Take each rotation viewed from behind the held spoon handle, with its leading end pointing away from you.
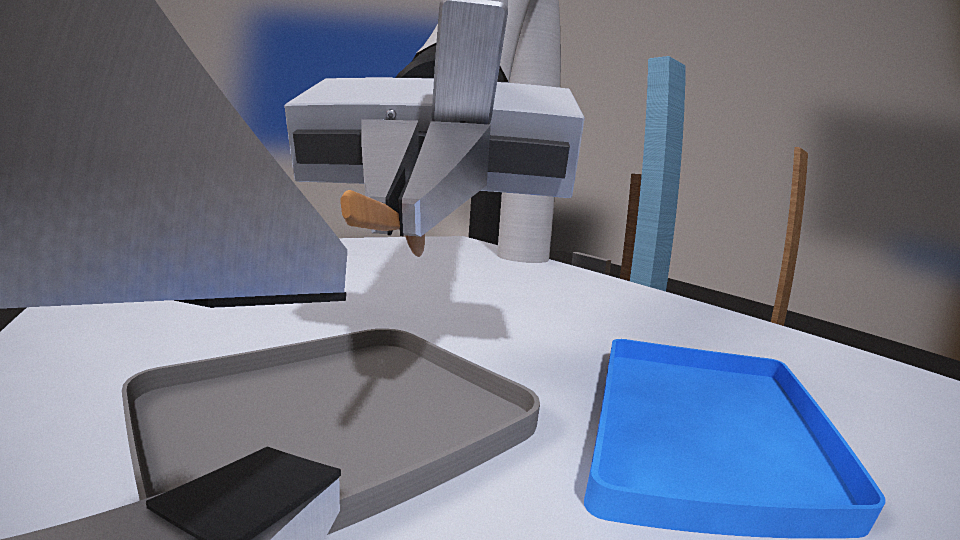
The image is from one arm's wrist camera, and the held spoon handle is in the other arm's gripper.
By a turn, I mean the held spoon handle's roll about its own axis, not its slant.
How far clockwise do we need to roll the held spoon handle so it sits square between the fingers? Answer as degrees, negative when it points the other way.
-13.0
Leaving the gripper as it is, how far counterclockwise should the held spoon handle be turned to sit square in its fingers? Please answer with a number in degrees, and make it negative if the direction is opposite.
13.0
